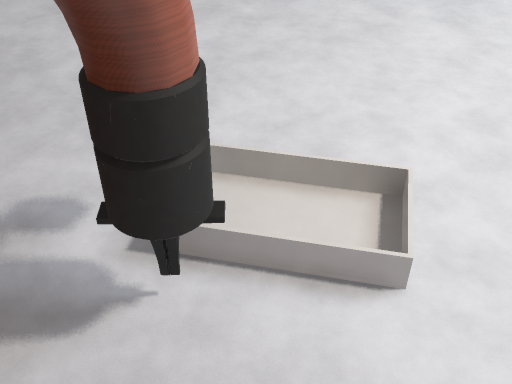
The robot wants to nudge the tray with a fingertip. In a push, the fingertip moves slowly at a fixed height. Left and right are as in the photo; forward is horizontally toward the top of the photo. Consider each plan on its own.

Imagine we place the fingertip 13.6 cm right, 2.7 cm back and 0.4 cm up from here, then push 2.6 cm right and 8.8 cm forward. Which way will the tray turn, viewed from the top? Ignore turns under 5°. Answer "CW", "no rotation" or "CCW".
CCW

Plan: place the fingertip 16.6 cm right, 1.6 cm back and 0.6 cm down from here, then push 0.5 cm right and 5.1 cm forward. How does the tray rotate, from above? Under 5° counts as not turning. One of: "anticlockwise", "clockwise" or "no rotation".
anticlockwise

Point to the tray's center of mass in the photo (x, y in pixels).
(291, 213)

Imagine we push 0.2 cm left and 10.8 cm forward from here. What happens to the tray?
It slides, and turns clockwise by about 25° (seen from above).

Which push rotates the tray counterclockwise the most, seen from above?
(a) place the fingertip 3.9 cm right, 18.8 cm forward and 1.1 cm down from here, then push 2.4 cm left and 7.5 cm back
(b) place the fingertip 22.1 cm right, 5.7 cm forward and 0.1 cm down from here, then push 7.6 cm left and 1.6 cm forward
(a)

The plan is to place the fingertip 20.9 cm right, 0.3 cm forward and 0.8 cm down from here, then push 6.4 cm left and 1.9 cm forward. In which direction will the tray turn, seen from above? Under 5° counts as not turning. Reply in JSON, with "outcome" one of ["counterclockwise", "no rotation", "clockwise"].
{"outcome": "clockwise"}

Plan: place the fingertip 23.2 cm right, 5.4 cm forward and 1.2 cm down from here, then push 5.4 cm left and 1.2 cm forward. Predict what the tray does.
It slides along with almost no turn.

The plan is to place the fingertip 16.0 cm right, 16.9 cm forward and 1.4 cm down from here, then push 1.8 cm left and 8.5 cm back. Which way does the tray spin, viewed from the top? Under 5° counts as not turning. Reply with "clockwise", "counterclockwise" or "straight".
clockwise

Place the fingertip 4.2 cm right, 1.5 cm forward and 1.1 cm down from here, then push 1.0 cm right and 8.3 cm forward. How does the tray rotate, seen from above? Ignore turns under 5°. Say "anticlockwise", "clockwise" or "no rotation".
clockwise

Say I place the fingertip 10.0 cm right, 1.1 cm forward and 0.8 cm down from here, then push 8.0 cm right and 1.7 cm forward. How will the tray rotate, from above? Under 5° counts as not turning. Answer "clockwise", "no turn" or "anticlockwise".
anticlockwise

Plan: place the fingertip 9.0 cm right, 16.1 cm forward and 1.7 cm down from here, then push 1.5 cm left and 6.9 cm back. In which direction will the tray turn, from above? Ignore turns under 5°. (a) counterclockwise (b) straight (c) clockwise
a
